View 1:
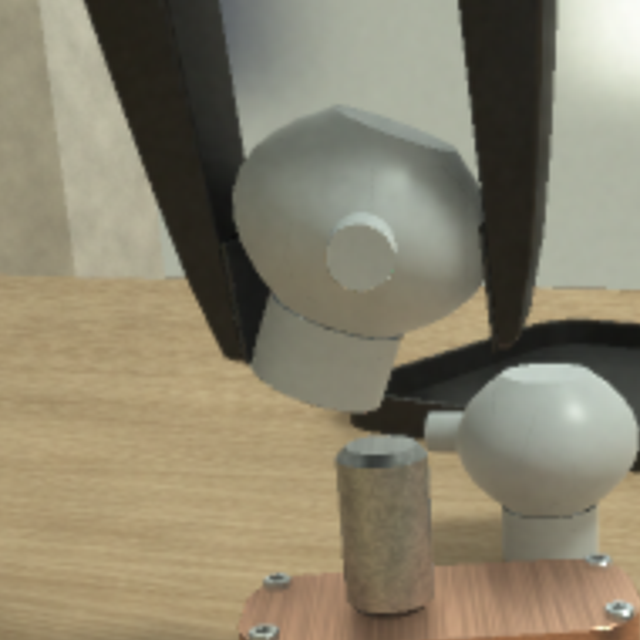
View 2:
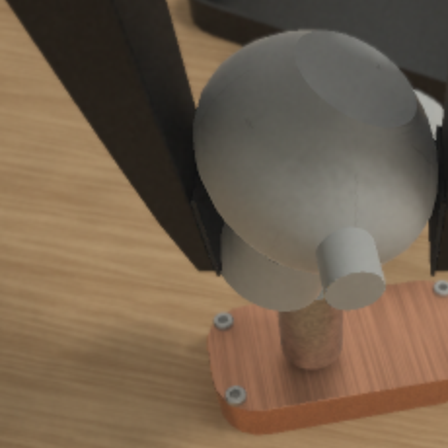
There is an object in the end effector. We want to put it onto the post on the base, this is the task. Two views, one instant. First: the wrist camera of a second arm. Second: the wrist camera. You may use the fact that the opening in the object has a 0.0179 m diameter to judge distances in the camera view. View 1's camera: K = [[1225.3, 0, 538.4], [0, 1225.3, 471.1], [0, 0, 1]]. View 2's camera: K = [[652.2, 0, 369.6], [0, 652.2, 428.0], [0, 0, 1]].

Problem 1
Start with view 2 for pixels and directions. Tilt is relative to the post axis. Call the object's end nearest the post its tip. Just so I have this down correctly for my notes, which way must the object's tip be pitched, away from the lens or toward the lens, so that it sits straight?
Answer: Toward

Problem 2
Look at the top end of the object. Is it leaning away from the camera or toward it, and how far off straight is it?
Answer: Toward the camera, 3 degrees

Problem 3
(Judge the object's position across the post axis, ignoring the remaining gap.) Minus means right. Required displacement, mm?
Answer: -8.4 mm

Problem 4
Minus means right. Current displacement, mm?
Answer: 8.4 mm

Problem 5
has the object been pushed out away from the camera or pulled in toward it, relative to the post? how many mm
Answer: pulled in toward the camera, 13.2 mm

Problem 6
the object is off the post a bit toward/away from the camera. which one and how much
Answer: toward, 13.2 mm

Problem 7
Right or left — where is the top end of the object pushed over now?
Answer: It is pushed over to the right.

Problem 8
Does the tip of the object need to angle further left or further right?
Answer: Further right

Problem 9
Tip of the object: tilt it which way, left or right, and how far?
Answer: 21° to the right
